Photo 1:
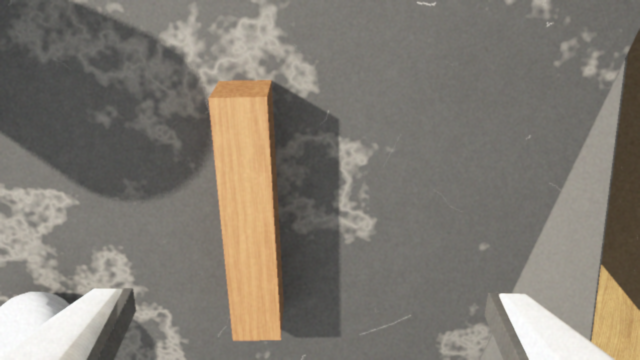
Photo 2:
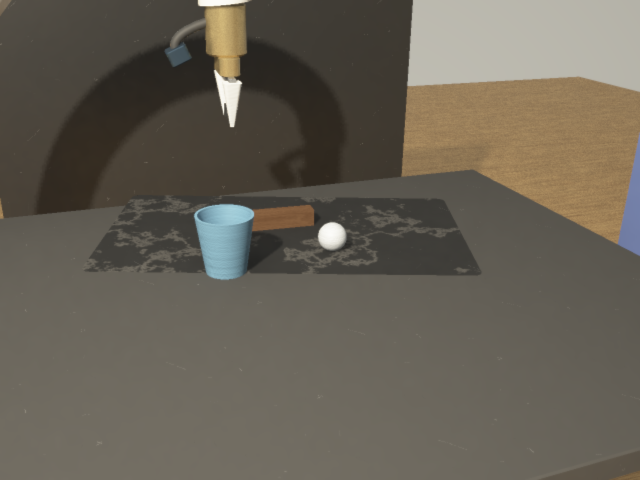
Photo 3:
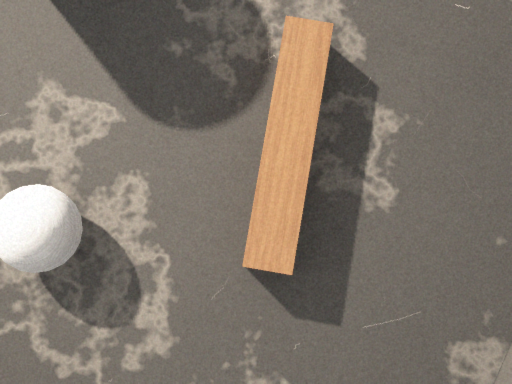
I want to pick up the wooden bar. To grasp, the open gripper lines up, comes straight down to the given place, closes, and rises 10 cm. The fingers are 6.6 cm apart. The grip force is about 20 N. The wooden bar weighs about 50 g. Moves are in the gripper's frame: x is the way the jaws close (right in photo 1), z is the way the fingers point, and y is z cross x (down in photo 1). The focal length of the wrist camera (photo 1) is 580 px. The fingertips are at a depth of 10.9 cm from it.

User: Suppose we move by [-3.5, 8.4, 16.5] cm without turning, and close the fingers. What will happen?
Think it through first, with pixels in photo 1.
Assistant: Open fingertips: [177, 239] and [308, 241]
Their height above the table: 0.5 cm
Way in: clear.
The fingers overlap it by 2.2 cm from their tips.
Width at the pads: 2.4 cm
Once gripped, the pads press on it head-on.
Weight: about 50 g
Center of mass: [251, 216], 1.9 cm horizontally from the middle of where it's gripped
The pads can hold that.
Answer: It's held firmly, and lifts cleanly.

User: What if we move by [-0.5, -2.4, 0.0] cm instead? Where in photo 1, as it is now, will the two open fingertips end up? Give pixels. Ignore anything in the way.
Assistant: [88, 184] and [473, 190]

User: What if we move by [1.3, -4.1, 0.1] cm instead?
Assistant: [191, 83] and [599, 90]

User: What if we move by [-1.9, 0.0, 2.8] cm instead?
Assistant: [86, 225] and [372, 229]
